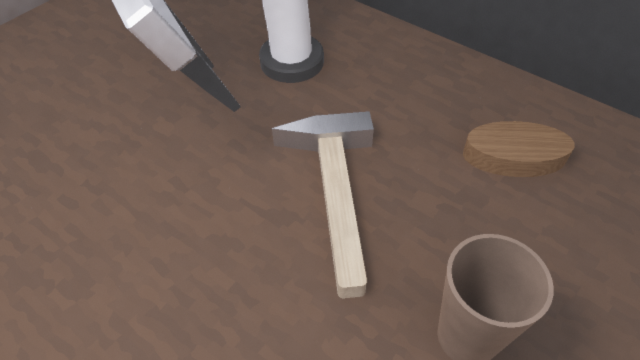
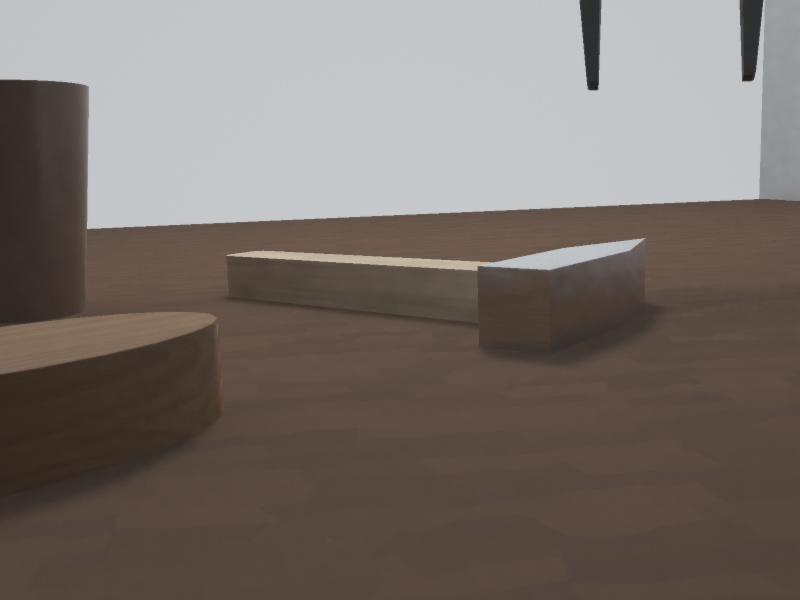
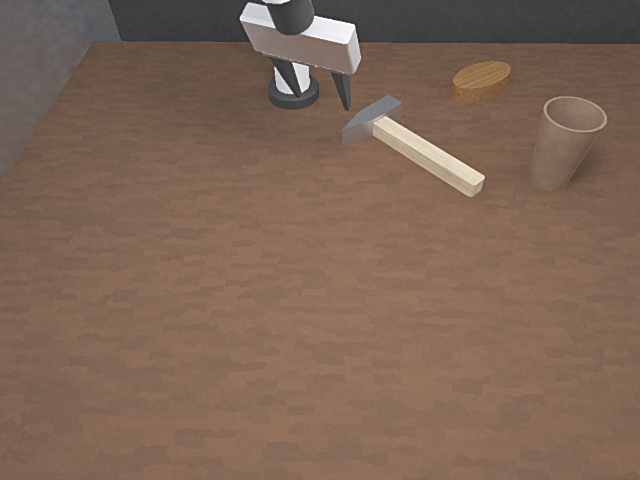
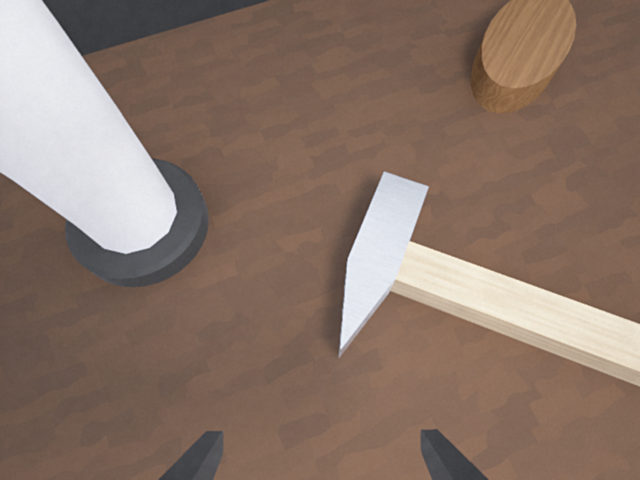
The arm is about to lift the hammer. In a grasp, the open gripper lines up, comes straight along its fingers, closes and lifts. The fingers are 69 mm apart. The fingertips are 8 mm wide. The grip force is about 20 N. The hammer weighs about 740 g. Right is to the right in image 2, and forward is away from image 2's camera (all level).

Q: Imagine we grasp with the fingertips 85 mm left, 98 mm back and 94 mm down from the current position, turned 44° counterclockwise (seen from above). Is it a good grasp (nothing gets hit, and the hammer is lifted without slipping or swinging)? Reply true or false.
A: false
